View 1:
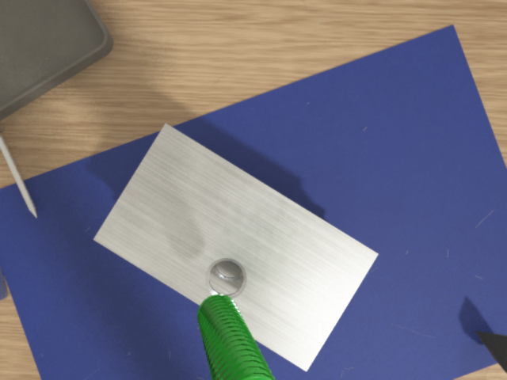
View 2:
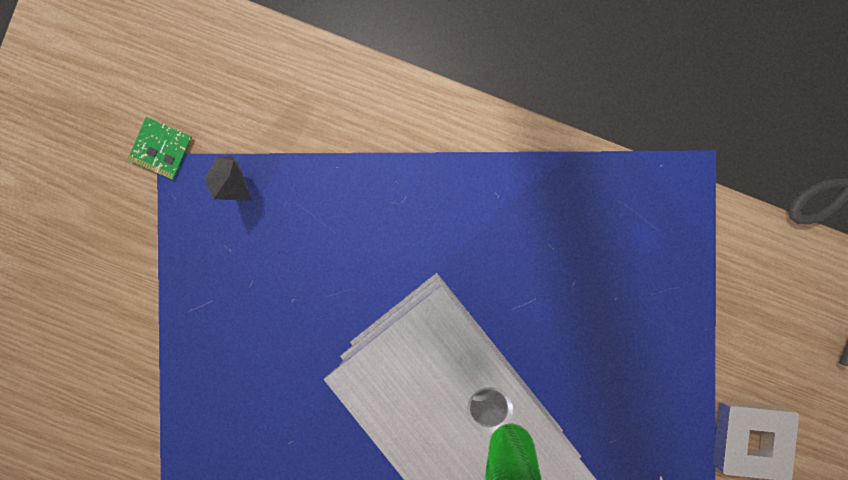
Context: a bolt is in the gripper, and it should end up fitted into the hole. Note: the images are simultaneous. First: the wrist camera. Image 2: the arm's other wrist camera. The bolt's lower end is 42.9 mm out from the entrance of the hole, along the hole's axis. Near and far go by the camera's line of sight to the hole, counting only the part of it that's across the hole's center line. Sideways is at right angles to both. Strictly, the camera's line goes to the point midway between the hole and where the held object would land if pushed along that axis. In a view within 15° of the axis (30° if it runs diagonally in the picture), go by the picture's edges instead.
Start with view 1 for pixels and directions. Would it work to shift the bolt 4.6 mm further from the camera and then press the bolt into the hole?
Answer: Not yet. That move goes the wrong way. Tilt the bolt's back end 17° to the left, pivoting on its tip. Shift the bolt 4.6 mm nearer to the camera. Then guide it straight in.

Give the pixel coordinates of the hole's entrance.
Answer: (225, 279)

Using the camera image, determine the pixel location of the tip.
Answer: (217, 312)

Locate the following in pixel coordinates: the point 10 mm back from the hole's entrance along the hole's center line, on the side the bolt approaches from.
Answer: (224, 283)

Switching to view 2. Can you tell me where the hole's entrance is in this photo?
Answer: (489, 410)

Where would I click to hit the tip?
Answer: (512, 446)

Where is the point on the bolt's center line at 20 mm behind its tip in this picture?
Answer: (512, 464)

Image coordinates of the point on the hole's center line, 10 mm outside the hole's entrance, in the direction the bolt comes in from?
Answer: (493, 418)

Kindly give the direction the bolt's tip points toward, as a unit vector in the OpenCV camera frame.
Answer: [0.22, 0.19, 0.96]

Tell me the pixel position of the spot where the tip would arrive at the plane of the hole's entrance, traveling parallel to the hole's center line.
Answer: (494, 403)

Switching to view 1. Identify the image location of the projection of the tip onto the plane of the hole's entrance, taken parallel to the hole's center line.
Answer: (224, 286)
